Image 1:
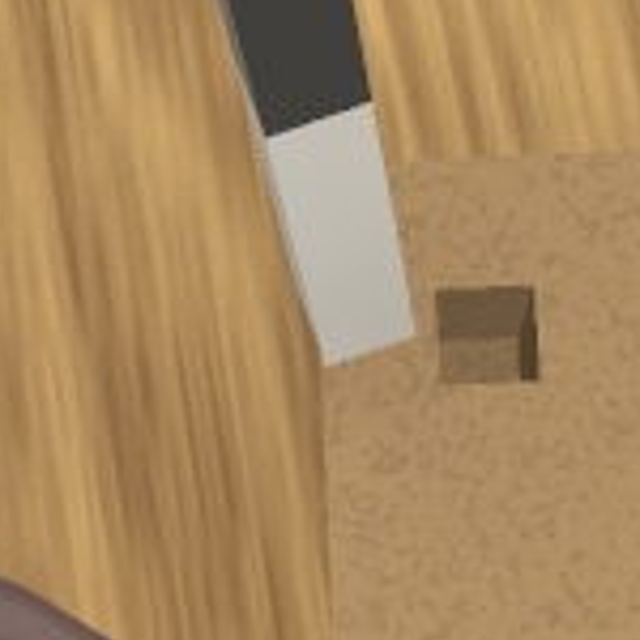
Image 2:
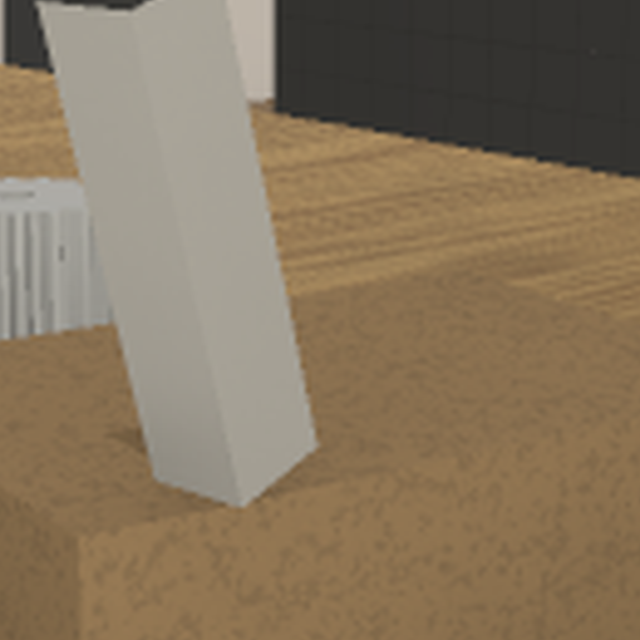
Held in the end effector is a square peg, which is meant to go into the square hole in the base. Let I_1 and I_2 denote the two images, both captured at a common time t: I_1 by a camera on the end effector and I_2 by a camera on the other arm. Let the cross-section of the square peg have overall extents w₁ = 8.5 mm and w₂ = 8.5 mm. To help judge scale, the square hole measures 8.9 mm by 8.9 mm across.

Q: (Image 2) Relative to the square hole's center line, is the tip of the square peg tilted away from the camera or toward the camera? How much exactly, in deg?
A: 13° away
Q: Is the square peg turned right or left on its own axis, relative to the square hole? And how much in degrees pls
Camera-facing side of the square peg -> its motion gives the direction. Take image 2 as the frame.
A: 17° right
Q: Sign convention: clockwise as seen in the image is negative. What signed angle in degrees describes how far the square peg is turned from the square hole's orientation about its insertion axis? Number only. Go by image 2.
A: 17
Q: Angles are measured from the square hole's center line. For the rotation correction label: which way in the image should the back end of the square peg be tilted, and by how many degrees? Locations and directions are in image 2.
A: Right, 11°
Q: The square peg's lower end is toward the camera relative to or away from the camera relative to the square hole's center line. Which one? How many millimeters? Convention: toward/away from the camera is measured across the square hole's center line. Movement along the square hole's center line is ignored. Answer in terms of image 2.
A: 11.3 mm toward
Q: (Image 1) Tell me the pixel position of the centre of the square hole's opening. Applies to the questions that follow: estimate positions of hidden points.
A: (487, 335)
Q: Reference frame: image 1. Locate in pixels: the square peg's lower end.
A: (356, 312)
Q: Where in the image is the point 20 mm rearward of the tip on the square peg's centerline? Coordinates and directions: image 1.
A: (329, 195)
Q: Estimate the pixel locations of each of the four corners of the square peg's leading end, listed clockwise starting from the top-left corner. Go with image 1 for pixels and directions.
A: (297, 289), (385, 259), (416, 335), (326, 366)
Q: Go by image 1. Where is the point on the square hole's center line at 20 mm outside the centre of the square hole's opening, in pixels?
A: (501, 281)
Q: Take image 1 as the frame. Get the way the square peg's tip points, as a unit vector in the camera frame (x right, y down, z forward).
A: [0.15, 0.47, 0.87]
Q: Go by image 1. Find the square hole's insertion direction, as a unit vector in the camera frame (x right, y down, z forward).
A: [0.05, 0.21, 0.98]
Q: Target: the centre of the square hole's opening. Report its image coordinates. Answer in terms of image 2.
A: (182, 438)
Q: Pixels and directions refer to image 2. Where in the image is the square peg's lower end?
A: (236, 463)
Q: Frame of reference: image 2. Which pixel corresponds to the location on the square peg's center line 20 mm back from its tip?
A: (180, 216)
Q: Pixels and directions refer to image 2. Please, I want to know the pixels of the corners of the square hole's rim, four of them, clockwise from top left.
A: (104, 433), (203, 415), (262, 443), (160, 463)
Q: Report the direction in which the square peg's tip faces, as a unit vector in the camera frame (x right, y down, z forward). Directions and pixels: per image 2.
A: [0.19, 0.88, 0.43]
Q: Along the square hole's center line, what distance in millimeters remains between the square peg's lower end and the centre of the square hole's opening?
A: 1.7 mm
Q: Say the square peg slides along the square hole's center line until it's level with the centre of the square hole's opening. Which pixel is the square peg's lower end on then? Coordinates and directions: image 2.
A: (236, 485)
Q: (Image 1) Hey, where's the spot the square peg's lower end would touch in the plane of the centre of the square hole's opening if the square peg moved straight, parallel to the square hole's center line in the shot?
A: (356, 316)
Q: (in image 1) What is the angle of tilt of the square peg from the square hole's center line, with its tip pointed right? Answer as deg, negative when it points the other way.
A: 6
